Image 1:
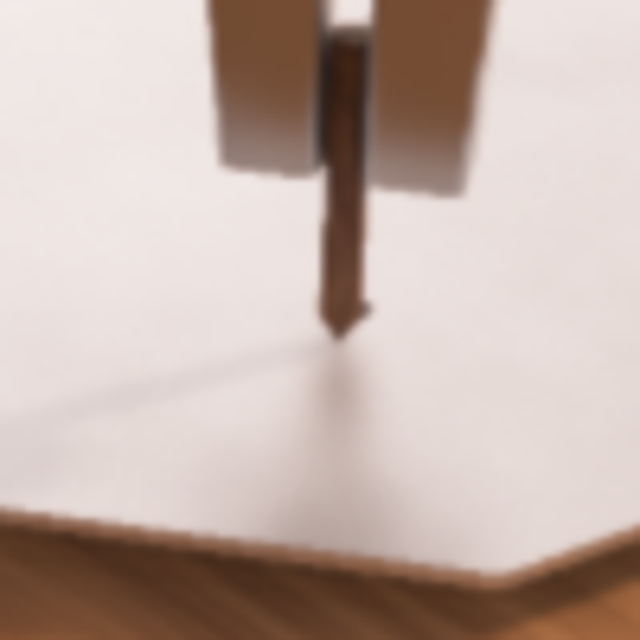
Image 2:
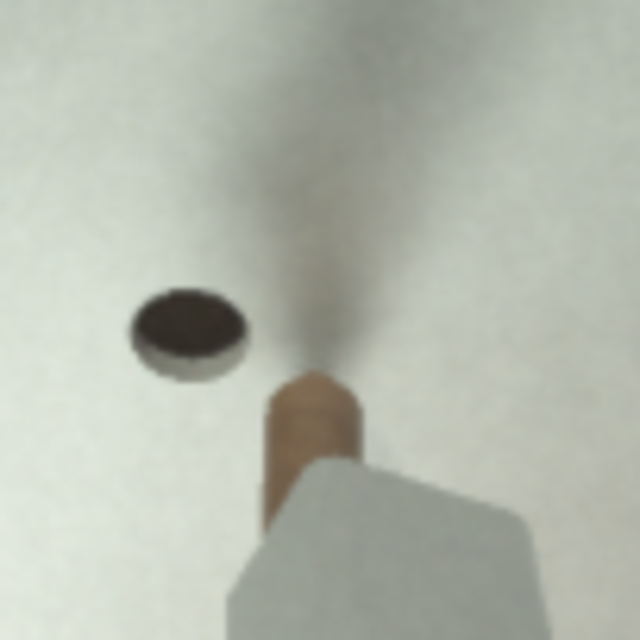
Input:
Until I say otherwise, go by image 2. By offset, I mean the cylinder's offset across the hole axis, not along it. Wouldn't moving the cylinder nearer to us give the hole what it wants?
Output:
Yes
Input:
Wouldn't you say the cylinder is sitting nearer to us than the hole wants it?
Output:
No
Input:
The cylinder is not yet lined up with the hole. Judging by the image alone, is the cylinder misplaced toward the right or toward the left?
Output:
Toward the right
